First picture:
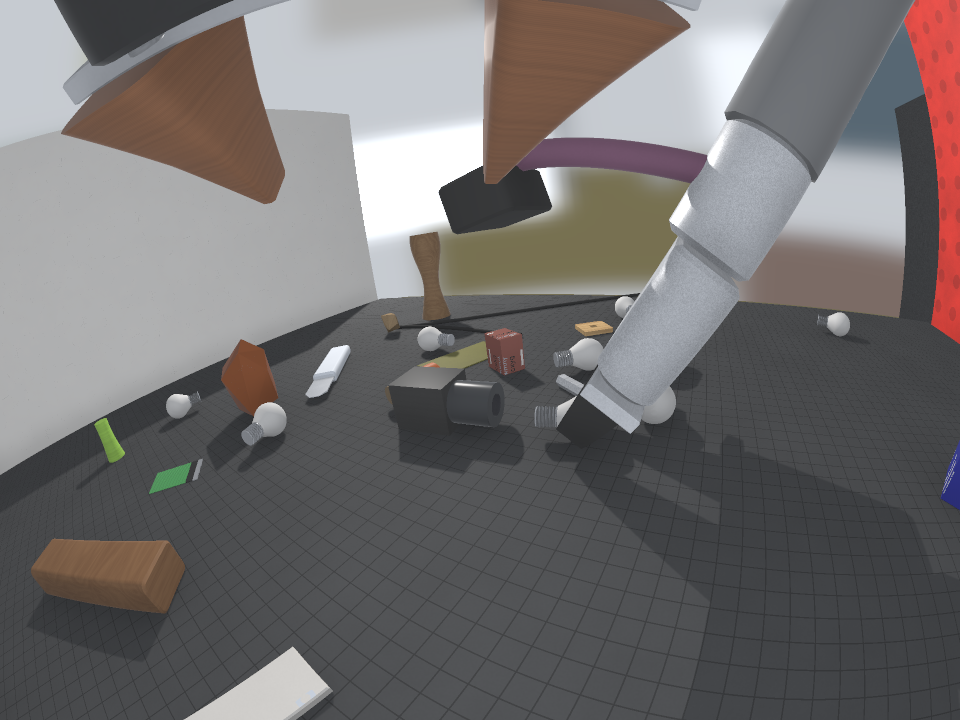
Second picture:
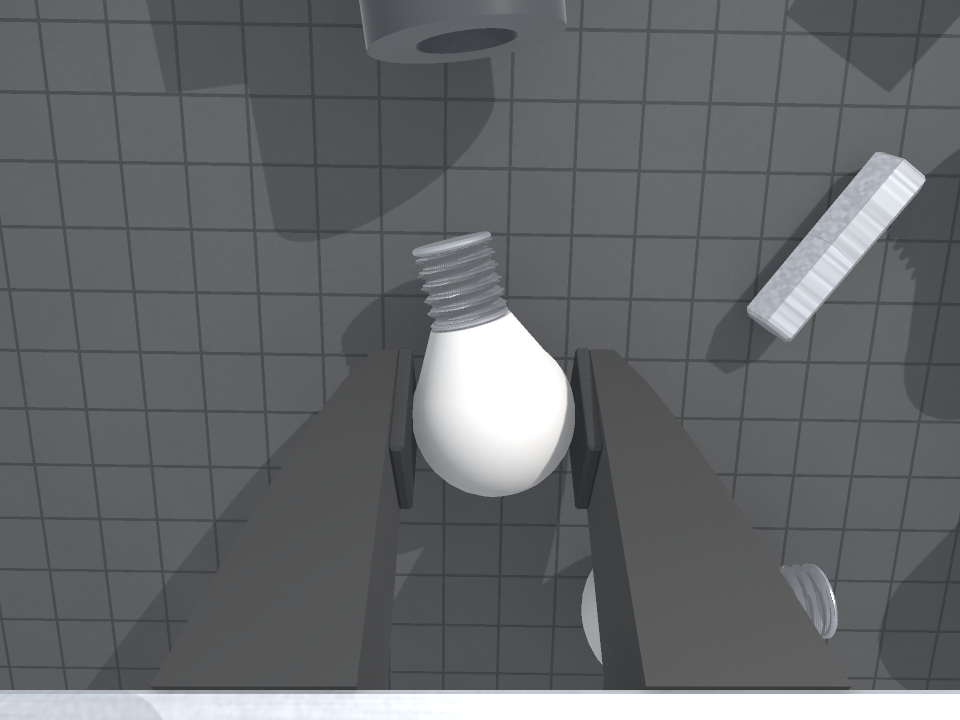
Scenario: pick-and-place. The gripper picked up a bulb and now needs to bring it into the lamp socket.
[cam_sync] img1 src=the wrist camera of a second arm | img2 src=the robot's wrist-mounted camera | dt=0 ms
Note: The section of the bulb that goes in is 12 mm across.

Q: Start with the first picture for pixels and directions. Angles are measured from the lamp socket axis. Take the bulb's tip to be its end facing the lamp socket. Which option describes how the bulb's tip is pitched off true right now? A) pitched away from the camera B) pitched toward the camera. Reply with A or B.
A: B

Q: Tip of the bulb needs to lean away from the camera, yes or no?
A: Yes

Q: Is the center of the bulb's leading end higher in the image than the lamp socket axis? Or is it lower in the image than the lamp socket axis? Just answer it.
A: Lower

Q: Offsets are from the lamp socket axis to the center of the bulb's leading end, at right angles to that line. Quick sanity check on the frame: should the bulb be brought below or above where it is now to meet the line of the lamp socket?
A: Above

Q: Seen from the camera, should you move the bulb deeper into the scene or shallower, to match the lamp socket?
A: Deeper

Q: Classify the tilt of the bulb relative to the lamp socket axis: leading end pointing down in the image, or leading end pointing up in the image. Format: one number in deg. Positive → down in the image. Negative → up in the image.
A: 3

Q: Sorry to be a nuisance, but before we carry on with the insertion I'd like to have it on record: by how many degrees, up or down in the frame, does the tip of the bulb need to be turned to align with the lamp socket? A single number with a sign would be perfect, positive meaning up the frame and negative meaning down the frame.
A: +3°
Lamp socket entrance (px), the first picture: [496, 404]
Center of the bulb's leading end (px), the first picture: [536, 416]
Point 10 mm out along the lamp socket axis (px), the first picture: [512, 406]
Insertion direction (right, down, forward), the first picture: [-0.90, -0.03, 0.44]
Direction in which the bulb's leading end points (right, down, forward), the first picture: [-0.94, 0.01, 0.34]
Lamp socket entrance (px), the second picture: [466, 41]
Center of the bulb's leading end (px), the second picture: [450, 240]
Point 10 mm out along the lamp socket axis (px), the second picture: [475, 121]
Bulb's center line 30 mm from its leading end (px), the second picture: [498, 433]
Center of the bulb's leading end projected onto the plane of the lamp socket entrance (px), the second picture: [426, 50]
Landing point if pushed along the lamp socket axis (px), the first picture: [493, 412]
